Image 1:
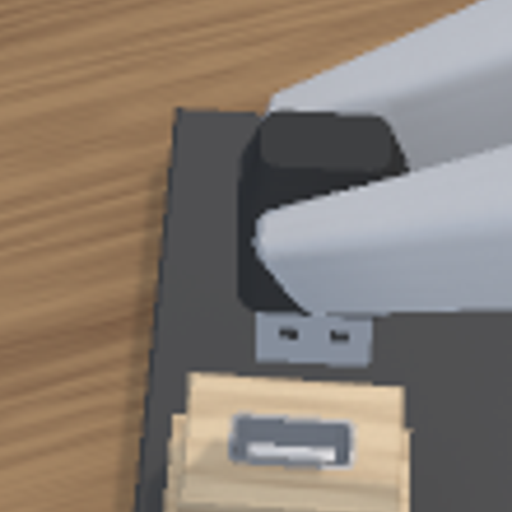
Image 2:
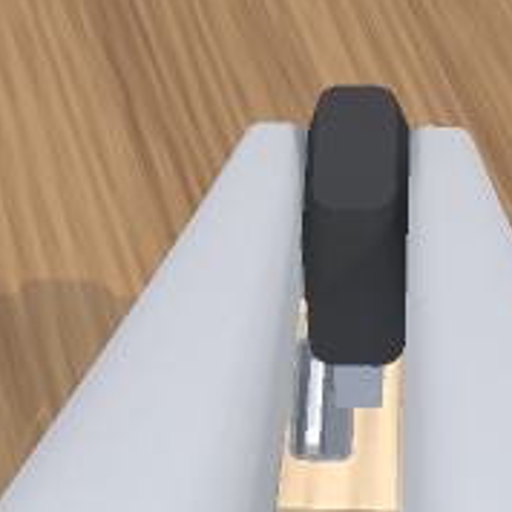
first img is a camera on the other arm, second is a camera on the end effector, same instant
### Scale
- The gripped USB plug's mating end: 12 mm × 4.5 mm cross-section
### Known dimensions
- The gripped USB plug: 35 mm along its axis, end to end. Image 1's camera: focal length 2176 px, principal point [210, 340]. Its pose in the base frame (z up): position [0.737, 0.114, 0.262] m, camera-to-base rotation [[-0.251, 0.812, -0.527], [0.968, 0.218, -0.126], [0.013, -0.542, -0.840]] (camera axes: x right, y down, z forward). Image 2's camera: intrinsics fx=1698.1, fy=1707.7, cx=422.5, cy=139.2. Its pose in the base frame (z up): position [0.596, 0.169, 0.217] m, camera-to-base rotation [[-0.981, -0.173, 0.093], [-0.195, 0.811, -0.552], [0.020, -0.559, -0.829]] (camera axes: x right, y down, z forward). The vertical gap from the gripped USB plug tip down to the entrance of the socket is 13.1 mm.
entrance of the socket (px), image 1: [292, 441]
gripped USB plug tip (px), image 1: [312, 346]
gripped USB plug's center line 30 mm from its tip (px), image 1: [323, 175]
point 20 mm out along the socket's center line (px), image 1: [301, 342]
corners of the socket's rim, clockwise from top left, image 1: [236, 416], [351, 424], [349, 466], [232, 458]
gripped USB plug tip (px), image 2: [361, 352]
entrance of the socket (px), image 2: [323, 397]
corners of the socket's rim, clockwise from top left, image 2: [301, 342], [351, 343], [346, 455], [294, 454]
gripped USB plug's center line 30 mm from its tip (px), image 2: [356, 182]
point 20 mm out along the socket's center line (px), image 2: [317, 305]
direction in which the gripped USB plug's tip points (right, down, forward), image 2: [-0.02, 0.57, 0.82]
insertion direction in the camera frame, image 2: [-0.02, 0.56, 0.83]
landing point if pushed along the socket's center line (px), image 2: [362, 410]
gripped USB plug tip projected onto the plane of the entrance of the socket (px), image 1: [306, 410]
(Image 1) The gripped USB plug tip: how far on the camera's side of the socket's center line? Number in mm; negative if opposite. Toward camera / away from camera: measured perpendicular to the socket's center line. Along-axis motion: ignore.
-4.1
